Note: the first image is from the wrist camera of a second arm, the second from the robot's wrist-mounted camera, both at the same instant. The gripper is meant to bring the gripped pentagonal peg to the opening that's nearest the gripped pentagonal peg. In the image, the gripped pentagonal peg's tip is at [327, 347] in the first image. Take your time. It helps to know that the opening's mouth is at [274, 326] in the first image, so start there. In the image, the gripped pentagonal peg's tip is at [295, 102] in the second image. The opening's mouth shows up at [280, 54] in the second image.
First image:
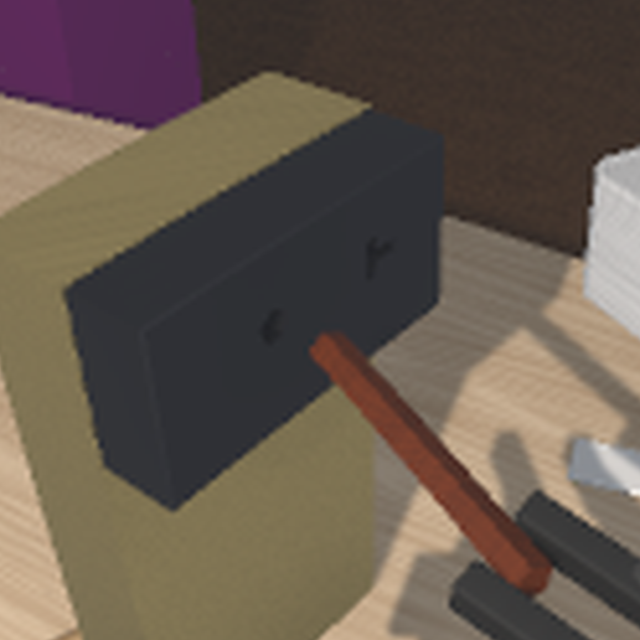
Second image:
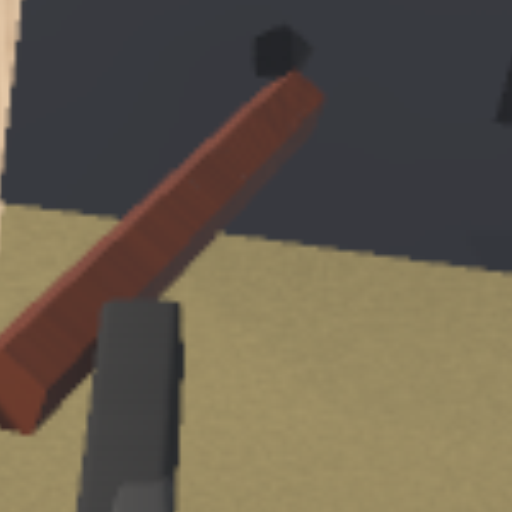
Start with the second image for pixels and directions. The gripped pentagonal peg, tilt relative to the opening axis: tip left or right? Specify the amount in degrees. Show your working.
Tip at [295, 102]
50 mm back along its center line: [116, 281]
If it were straight, that would be at [317, 350]
The difference has a component of 195.0 px left
At about 10.9 px/mm, that's 195.0 / 10.9 = 17.9 mm
Its back end leans asin(17.9 / 50) = 21° that way, so its tip points right
Final answer: Right, 21°
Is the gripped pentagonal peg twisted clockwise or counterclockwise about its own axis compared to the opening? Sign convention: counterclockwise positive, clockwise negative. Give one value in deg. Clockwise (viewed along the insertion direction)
10
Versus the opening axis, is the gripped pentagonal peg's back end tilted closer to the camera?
Yes
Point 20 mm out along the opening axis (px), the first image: [351, 365]
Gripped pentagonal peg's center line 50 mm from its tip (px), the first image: [462, 501]
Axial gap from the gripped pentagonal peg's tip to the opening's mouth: 12.9 mm
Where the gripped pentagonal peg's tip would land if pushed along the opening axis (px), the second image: [291, 56]
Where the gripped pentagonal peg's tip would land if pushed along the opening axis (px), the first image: [279, 323]
